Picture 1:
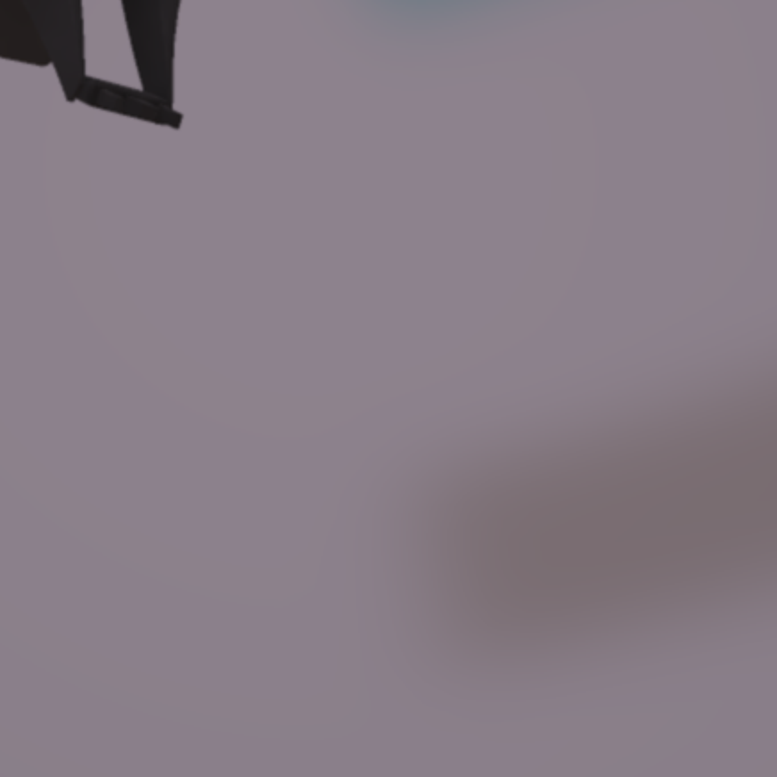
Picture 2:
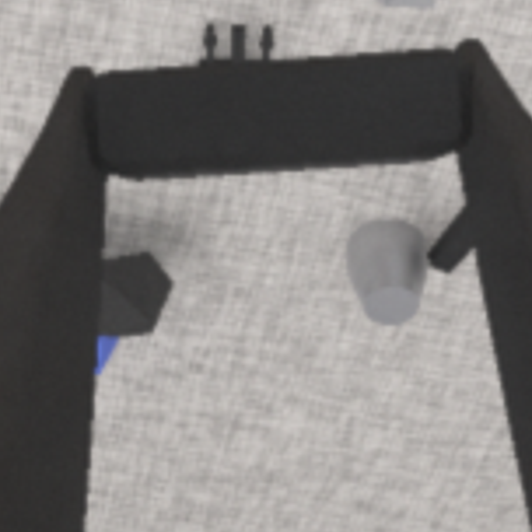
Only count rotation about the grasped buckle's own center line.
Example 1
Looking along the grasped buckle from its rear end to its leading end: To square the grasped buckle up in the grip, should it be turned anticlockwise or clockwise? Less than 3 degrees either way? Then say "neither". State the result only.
neither
